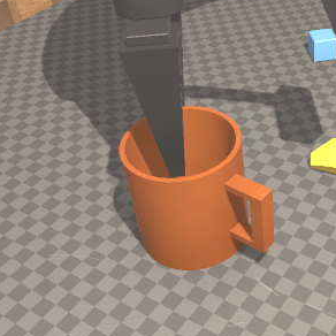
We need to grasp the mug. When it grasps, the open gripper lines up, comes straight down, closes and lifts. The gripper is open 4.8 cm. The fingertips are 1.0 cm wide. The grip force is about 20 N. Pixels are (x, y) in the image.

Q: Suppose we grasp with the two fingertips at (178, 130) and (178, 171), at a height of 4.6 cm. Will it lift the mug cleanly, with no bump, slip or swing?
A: Yes
